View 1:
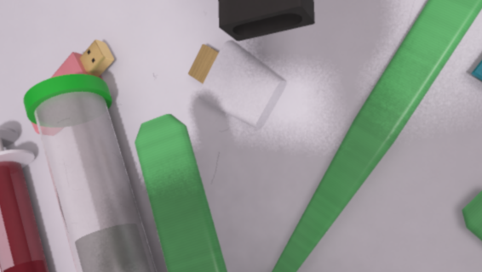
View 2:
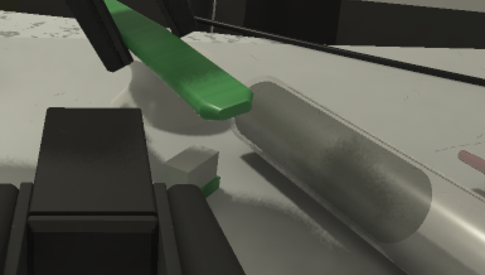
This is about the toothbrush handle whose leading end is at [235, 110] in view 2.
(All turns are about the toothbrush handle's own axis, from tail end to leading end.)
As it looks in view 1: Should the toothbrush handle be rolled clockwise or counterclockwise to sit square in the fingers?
Clockwise
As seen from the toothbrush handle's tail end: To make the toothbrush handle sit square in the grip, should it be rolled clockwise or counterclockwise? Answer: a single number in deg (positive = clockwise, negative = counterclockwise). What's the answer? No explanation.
17
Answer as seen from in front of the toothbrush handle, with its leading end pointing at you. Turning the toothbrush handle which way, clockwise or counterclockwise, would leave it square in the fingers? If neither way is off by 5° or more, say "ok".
Counterclockwise
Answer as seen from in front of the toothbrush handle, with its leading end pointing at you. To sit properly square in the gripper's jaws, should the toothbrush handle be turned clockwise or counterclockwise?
Counterclockwise
